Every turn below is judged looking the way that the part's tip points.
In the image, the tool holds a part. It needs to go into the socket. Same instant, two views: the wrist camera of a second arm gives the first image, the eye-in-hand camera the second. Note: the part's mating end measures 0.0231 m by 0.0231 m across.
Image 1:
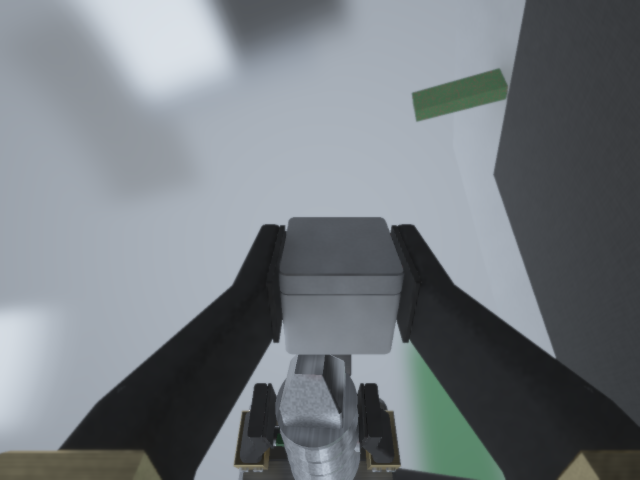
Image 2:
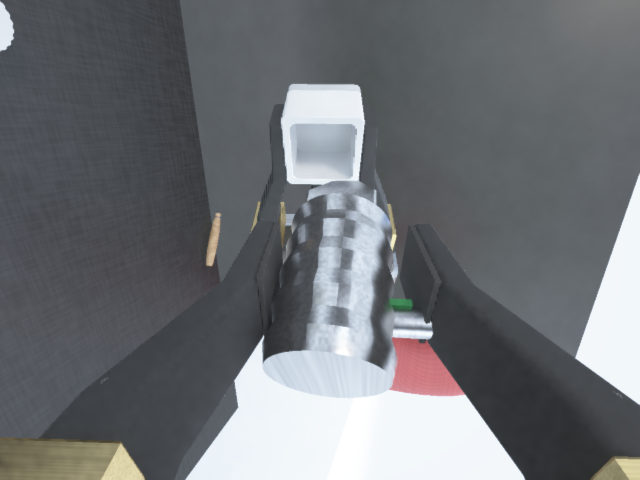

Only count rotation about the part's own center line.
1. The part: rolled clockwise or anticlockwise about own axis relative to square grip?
anticlockwise
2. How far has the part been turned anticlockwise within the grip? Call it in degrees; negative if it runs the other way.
6.1
